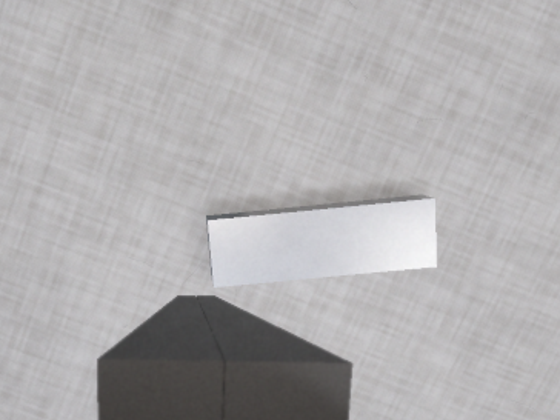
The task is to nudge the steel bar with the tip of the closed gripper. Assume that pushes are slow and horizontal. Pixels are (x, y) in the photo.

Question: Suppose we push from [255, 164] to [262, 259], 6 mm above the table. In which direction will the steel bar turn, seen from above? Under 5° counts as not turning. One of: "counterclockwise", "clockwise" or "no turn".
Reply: counterclockwise

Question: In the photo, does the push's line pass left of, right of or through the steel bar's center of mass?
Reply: Left of it

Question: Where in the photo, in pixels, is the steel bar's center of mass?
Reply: [318, 240]

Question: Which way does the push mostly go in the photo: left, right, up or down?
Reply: down
